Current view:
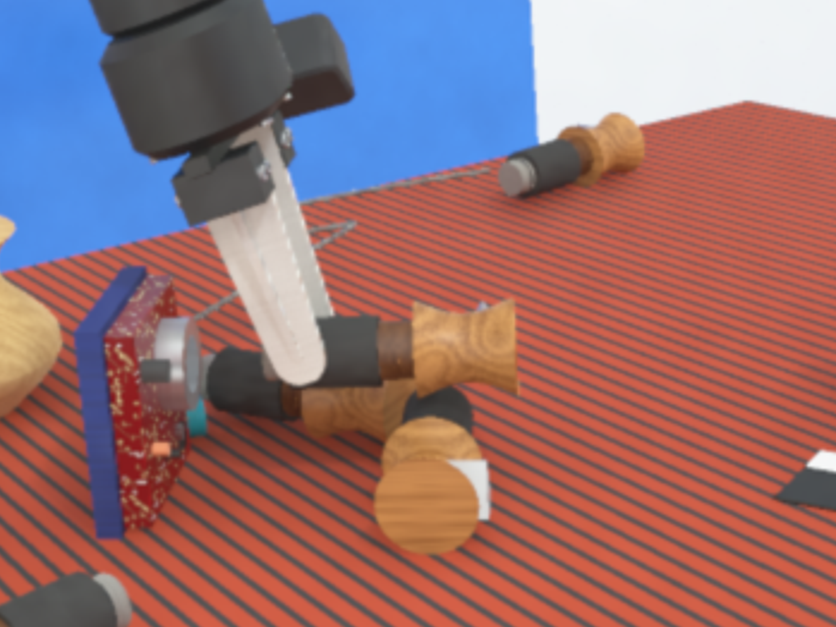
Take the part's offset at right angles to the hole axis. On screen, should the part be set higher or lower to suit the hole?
lower
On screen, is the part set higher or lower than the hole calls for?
higher
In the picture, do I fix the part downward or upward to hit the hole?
Fix it downward in the picture.
